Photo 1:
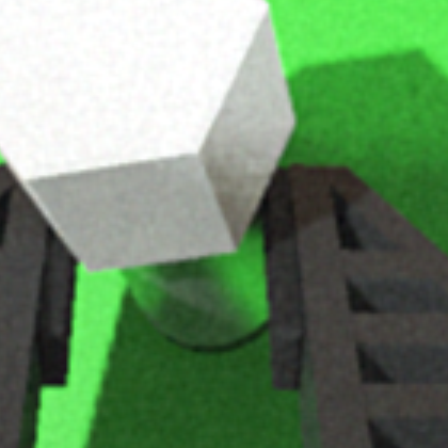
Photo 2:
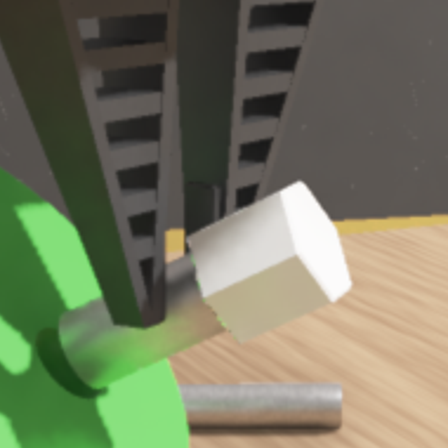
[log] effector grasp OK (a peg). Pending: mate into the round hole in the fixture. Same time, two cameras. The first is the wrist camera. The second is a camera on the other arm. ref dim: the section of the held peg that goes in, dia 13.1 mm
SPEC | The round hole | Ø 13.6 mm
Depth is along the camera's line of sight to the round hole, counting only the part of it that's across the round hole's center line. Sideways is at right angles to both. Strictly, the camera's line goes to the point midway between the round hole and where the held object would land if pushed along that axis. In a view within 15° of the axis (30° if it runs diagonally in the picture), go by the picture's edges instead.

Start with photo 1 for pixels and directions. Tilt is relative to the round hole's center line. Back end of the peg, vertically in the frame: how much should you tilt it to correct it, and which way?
13°, down
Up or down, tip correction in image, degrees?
Up 13°
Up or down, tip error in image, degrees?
Down 13°
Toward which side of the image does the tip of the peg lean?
Right
